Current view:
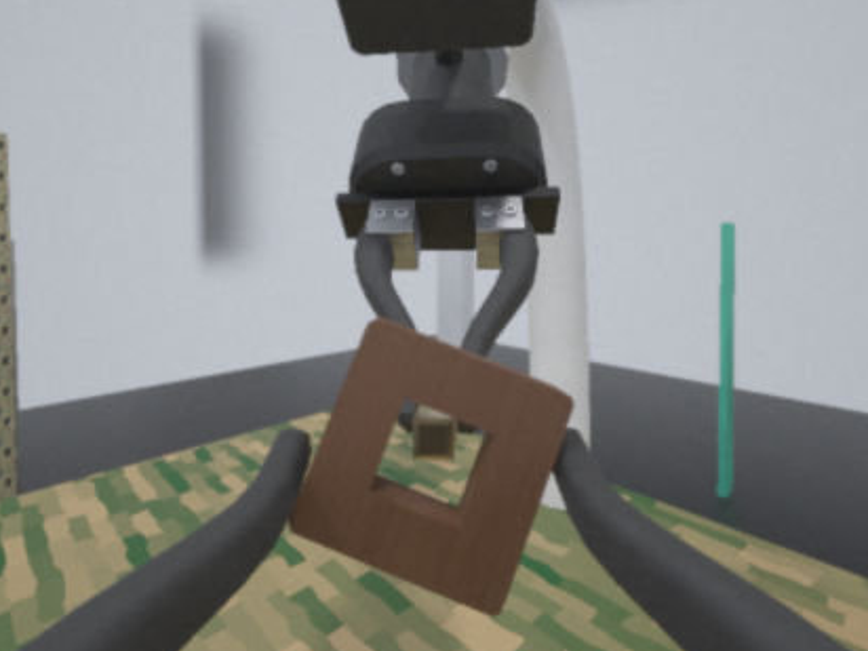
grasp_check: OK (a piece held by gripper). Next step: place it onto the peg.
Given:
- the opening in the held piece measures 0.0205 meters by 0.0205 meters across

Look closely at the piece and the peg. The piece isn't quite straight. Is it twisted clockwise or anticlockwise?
clockwise
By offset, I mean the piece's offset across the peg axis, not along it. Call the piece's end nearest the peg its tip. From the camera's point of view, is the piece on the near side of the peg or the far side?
The far side.
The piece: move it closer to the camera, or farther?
Closer
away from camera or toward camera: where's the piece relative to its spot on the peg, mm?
away from camera, 0.8 mm
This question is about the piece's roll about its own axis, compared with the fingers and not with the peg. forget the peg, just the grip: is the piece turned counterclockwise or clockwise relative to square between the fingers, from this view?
clockwise
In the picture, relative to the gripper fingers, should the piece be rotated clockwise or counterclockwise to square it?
It should be rotated counterclockwise.
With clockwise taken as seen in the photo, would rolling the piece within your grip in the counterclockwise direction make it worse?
No
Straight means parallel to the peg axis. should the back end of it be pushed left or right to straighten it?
left
